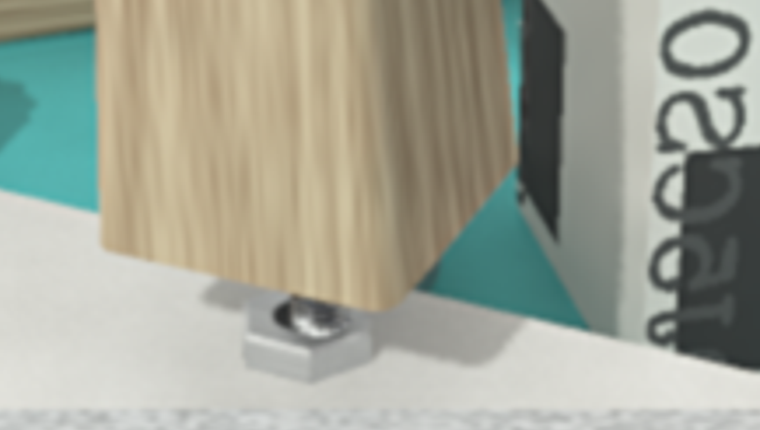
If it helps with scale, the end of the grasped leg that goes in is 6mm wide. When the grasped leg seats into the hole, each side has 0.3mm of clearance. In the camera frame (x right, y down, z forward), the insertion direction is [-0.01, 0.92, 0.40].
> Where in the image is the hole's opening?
(306, 314)
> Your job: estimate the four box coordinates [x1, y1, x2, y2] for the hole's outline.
[272, 297, 340, 332]
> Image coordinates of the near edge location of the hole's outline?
(306, 332)
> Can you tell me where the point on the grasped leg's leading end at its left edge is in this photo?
(291, 321)
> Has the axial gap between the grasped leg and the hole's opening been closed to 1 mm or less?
Yes
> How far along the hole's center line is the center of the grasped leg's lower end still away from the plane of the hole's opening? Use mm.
0.3 mm
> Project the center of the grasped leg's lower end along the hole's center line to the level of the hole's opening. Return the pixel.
(321, 322)
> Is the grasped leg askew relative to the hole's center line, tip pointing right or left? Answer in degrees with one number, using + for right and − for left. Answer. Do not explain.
3.0
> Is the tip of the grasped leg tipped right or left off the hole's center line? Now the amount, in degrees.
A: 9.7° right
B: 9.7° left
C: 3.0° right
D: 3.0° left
C
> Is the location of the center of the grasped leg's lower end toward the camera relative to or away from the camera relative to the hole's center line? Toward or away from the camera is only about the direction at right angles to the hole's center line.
Toward
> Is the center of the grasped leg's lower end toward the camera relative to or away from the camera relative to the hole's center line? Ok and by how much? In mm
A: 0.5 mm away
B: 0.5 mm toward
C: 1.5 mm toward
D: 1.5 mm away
C
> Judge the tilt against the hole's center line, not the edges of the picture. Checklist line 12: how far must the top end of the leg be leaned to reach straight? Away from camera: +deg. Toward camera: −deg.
2.9°
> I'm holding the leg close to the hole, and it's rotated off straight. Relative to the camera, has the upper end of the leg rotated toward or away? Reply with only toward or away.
toward
